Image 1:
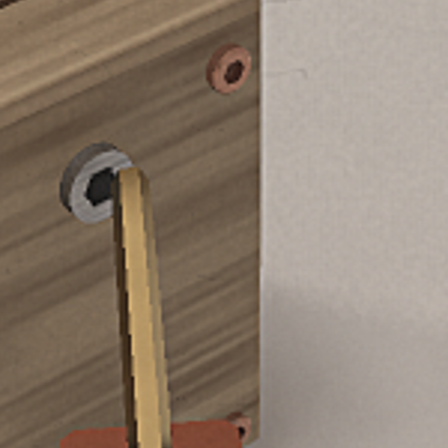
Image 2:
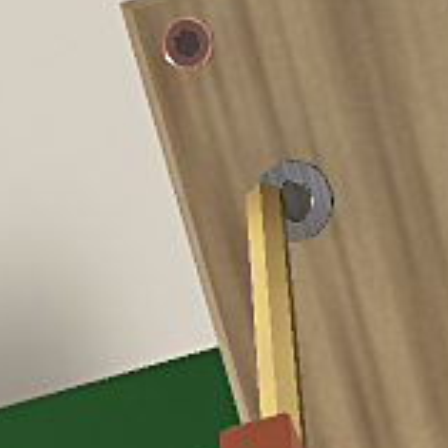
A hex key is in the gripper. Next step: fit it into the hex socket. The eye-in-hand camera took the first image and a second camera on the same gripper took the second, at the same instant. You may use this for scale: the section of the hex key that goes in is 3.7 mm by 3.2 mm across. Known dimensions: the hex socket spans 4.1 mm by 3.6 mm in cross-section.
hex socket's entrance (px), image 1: (102, 187)
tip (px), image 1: (129, 180)
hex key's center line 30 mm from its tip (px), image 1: (145, 391)
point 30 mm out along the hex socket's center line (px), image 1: (301, 346)
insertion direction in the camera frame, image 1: [-0.59, -0.60, 0.54]
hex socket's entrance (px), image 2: (291, 201)
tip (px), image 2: (265, 197)
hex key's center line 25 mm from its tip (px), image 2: (279, 371)
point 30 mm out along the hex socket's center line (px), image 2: (256, 218)
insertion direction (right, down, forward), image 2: [0.11, -0.28, 0.95]
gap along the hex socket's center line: 3.1 mm
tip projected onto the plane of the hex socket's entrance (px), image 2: (268, 195)
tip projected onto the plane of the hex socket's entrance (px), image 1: (110, 165)
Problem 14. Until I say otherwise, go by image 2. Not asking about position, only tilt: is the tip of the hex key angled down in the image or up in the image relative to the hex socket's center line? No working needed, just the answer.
up
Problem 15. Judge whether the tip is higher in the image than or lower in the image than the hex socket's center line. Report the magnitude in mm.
higher, 0.5 mm
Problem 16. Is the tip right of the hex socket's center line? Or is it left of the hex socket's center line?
left
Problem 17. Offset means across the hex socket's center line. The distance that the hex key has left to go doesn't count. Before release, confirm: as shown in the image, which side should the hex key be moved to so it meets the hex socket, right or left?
Right
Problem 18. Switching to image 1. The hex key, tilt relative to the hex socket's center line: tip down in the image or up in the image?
up
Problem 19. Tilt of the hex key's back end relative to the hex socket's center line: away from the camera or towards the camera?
towards
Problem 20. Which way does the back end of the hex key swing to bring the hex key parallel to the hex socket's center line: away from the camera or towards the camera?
away
